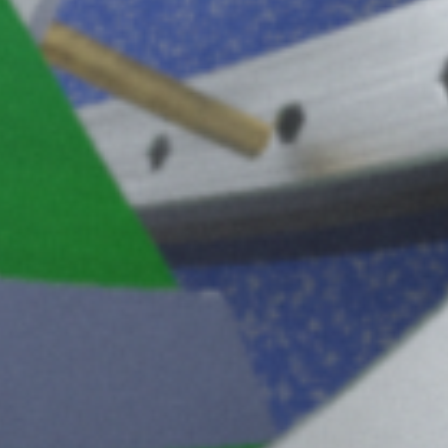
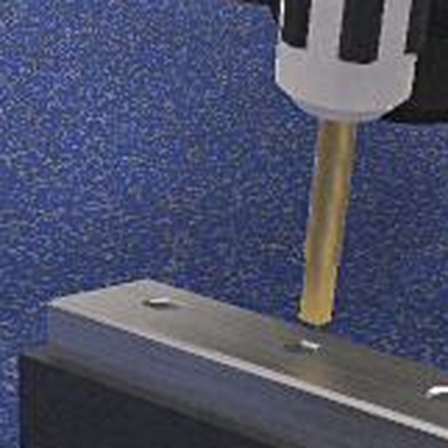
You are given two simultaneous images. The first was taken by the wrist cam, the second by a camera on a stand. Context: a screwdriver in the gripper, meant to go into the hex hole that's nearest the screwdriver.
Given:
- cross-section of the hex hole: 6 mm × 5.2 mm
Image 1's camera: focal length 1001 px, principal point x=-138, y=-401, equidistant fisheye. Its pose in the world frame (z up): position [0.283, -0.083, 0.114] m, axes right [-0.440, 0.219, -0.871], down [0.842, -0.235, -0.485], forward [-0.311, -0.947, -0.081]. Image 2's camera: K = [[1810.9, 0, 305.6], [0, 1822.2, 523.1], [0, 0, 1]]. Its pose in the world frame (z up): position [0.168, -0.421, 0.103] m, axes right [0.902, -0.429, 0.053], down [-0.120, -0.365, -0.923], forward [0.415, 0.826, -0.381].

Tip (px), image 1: x=262, y=143
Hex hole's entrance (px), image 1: x=287, y=124
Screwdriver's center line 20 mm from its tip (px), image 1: x=132, y=81
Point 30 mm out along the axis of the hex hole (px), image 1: x=108, y=52
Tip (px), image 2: x=315, y=316
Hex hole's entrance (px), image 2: x=297, y=346
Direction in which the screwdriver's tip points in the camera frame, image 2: [-0.10, 0.79, 0.60]
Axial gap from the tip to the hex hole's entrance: 4 mm
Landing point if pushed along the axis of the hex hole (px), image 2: x=313, y=341
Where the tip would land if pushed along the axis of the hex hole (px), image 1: x=283, y=150

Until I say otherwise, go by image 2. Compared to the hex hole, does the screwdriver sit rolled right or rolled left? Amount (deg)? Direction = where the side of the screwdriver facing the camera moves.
Unclear from this view: somewhere between 6.0° left and 31.0° right. A closer look or another angle would help.

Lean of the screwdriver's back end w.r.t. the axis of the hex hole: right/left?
Right

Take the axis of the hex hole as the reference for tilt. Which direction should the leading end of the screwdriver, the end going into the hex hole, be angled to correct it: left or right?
right

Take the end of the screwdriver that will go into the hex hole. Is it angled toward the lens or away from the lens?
Away from the lens

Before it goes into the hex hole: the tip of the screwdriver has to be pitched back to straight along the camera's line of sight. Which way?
Toward the lens

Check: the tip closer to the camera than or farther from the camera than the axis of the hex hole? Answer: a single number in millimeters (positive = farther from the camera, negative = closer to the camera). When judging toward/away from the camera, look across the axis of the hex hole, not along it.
3

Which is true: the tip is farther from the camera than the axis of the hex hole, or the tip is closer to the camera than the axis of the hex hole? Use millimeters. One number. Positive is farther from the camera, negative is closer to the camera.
3

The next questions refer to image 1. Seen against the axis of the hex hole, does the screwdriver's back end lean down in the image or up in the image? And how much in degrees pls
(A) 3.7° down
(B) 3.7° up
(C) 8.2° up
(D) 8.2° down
B

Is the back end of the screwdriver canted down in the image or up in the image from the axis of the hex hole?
Up

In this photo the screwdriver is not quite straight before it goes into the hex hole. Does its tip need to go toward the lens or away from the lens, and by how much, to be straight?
Away from the lens, 14.6°
